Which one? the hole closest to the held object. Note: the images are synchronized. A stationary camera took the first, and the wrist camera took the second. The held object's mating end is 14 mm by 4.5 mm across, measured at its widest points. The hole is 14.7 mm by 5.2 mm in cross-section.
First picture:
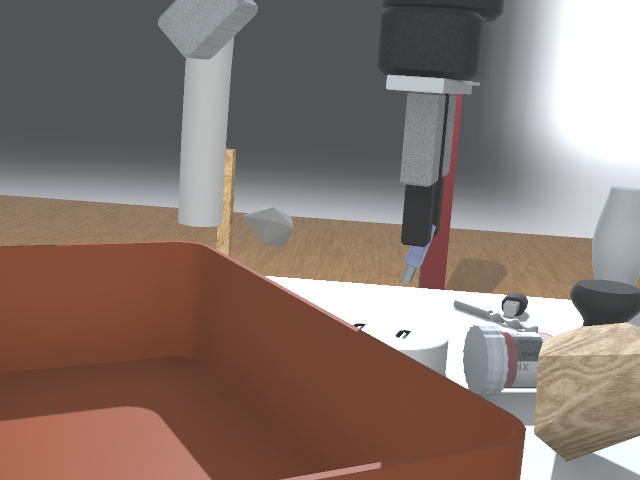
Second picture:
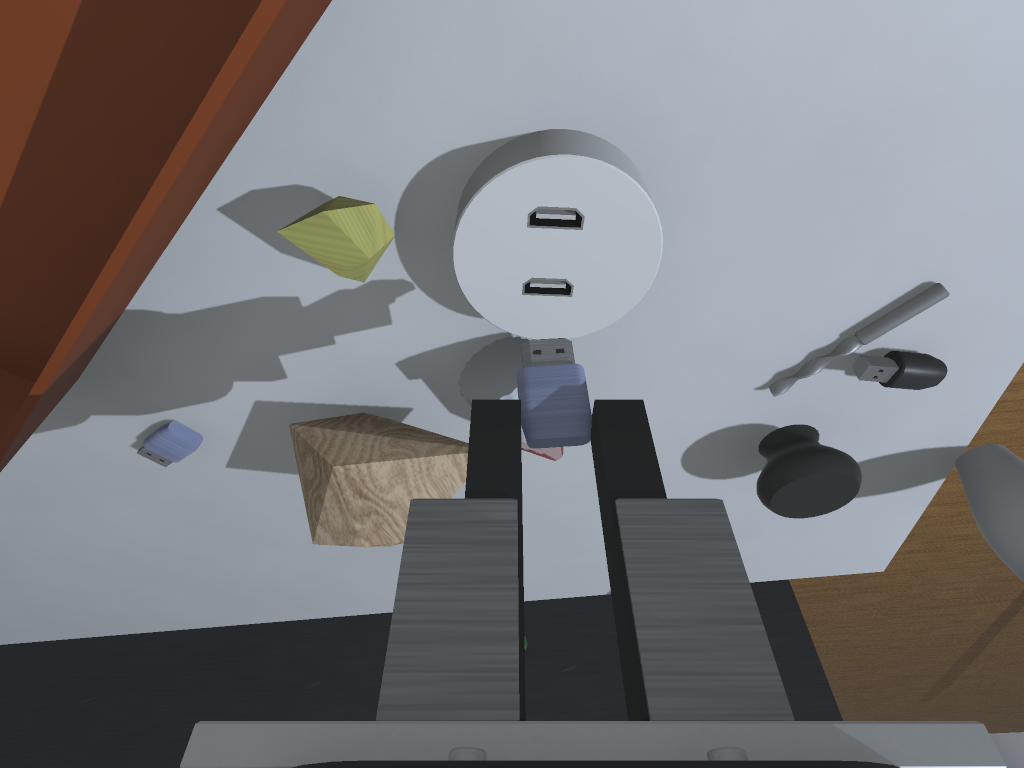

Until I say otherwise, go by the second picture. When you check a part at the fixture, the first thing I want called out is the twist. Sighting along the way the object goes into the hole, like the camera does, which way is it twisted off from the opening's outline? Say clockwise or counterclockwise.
counterclockwise
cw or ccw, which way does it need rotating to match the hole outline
cw
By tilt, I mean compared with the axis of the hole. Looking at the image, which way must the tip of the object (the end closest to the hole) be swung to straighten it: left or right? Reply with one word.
right
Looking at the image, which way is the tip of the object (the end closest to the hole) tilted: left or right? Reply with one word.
left
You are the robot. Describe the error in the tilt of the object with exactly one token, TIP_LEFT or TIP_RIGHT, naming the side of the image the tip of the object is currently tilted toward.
TIP_LEFT
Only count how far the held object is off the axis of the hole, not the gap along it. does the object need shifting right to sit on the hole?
yes
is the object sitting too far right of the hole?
no
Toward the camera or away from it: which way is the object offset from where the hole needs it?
Toward
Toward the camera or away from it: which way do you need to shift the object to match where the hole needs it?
Away
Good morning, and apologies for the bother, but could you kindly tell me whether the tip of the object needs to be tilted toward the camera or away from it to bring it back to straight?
Away
